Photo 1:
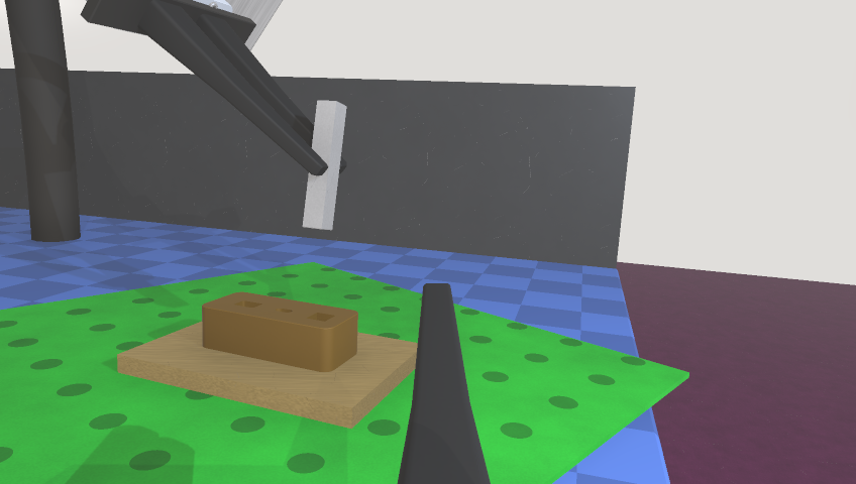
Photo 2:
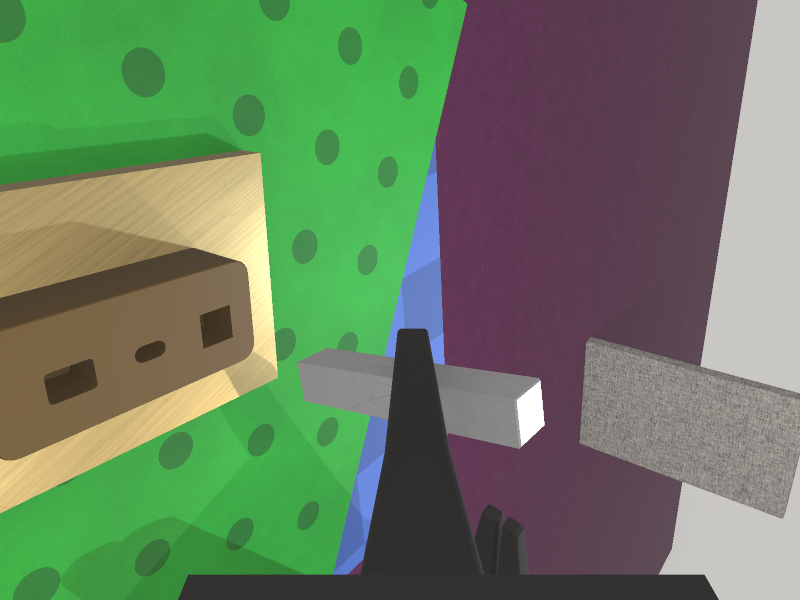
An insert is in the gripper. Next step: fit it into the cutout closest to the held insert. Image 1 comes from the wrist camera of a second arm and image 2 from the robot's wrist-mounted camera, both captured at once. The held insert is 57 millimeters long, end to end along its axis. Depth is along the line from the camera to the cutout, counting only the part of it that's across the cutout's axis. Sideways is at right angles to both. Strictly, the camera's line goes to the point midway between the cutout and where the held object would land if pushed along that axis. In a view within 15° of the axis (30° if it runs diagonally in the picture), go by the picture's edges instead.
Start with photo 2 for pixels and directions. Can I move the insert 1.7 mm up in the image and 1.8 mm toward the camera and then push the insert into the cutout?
Not yet. That move goes the wrong way. Swing the insert's rear end 8.4° down in the image and 5.8° away from the camera, pivoting on its tip. Shift the insert 1.7 mm up in the image and 1.8 mm away from the camera. Then push it straight in.
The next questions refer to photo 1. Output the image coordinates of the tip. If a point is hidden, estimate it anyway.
(317, 228)
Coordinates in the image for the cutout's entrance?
(320, 316)
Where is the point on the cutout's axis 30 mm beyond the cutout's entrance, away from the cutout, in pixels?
(322, 252)
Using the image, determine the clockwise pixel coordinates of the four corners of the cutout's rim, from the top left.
(305, 318), (317, 312), (335, 315), (324, 321)
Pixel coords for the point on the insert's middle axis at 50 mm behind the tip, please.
(330, 117)
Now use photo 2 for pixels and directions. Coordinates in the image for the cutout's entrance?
(216, 326)
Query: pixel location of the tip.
(315, 373)
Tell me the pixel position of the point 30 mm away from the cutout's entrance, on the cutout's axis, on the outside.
(291, 356)
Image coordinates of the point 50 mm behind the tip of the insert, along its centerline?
(499, 407)
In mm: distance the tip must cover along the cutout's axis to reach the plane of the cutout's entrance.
40.7 mm
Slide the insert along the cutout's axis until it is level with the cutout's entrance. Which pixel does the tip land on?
(209, 330)
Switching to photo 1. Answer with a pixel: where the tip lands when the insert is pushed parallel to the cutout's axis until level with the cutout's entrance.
(315, 316)
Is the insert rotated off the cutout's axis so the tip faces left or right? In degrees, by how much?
Left, 5.5°
